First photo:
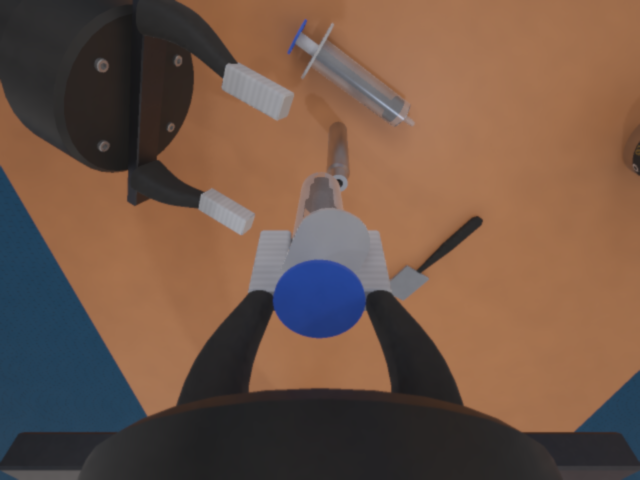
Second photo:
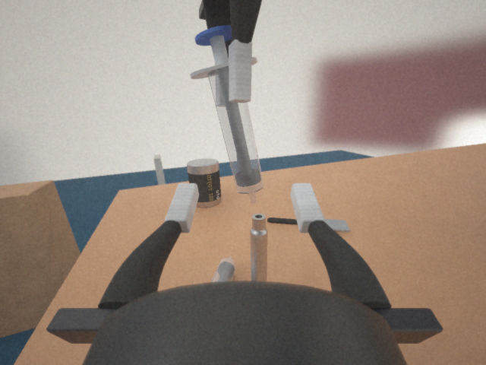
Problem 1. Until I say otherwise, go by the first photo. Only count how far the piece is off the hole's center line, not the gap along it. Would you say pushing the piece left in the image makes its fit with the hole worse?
Yes
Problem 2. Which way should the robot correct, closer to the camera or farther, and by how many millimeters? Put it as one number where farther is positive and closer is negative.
+8 mm
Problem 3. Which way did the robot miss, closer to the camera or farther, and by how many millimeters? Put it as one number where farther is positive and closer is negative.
-8 mm
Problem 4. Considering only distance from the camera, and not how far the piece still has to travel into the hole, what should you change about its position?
Move it farther from the camera
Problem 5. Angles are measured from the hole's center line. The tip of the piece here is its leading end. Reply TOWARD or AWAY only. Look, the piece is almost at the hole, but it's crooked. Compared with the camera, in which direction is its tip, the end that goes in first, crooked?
AWAY
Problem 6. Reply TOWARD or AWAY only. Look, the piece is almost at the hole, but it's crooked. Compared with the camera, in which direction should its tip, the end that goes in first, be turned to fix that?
TOWARD
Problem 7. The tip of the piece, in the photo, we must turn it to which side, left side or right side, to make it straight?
right
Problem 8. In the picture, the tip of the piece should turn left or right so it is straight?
right
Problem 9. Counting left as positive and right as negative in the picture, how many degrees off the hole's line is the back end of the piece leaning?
-2°
